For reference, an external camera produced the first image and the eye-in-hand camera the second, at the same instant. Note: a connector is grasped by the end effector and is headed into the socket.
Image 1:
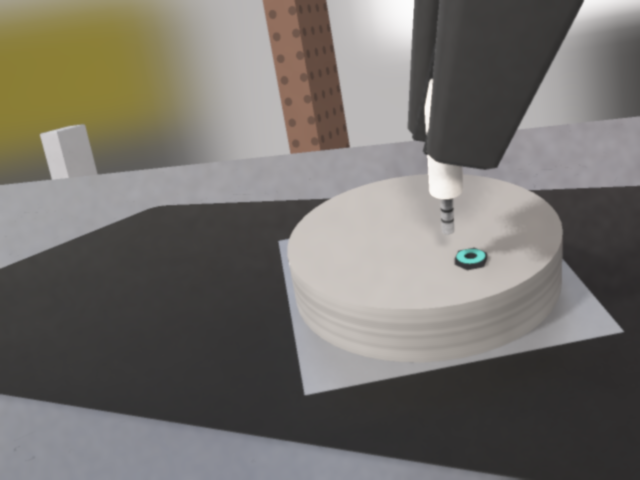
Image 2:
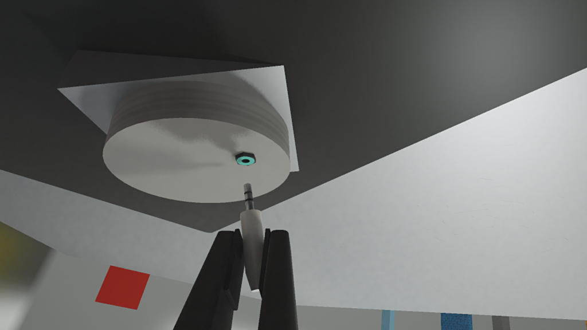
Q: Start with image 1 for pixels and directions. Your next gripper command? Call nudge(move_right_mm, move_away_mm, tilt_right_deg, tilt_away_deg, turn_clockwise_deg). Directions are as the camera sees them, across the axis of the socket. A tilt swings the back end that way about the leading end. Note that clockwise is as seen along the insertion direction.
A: nudge(5.8, 1.2, -1, 6, 0)
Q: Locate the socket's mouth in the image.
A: [470, 255]
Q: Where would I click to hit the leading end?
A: [448, 232]
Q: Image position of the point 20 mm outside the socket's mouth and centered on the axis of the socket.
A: [467, 193]
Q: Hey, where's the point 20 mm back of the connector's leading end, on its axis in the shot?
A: [445, 170]
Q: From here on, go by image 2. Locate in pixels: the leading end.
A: [247, 184]
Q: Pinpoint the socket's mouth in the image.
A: [245, 160]
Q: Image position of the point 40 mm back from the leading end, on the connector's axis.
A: [257, 275]
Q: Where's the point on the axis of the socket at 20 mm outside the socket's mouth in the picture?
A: [244, 202]
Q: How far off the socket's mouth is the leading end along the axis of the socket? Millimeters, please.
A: 8.8 mm
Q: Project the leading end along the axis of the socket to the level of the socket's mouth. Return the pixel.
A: [247, 167]
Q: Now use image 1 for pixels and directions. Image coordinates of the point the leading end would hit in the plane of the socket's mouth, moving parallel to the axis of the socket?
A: [450, 259]
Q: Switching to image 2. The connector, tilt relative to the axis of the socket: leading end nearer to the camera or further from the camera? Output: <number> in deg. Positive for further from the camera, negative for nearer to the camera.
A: 1
